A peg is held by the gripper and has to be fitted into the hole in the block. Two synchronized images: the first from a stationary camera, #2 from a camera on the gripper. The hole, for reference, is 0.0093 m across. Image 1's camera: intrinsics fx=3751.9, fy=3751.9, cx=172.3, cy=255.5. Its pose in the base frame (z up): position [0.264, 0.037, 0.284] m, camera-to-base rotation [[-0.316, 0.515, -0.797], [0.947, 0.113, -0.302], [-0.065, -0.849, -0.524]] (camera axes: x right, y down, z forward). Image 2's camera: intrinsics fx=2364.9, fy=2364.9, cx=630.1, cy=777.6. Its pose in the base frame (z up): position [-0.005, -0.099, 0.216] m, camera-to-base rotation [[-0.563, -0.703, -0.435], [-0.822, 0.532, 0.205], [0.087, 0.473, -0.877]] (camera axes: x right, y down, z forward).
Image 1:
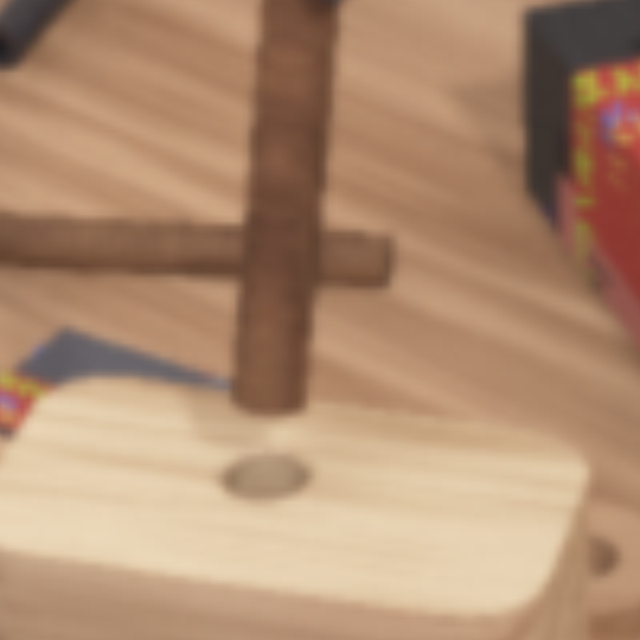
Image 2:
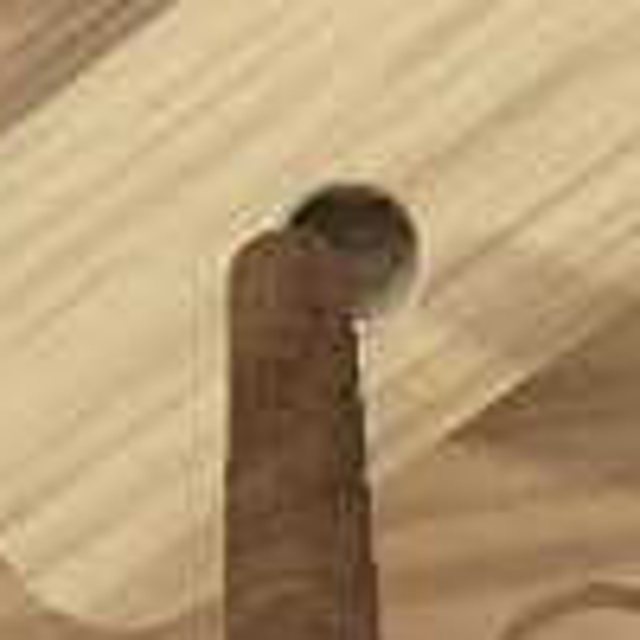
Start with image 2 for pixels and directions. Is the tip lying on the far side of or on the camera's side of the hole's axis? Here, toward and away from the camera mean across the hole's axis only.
camera's side

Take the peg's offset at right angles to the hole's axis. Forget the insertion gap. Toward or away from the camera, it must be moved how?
Away from the camera

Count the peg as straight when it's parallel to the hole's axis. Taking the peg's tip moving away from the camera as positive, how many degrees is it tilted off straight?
-10.6°

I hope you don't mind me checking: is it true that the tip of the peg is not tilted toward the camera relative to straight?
No

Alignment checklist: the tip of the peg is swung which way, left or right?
left

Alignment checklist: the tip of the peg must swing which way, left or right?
right

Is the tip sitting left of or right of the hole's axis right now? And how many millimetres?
4 mm left

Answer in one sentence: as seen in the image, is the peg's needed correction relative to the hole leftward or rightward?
Its needed correction is rightward.
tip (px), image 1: (268, 401)
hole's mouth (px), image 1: (264, 472)
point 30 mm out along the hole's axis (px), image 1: (248, 227)
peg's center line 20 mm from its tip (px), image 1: (283, 220)
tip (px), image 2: (290, 285)
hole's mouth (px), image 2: (351, 256)
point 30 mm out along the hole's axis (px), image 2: (342, 406)
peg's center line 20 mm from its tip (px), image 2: (296, 453)
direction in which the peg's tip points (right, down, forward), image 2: [-0.13, -0.63, 0.77]
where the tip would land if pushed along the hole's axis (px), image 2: (296, 235)
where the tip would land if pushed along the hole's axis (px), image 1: (274, 492)

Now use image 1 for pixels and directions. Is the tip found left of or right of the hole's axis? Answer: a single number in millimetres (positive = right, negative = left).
1
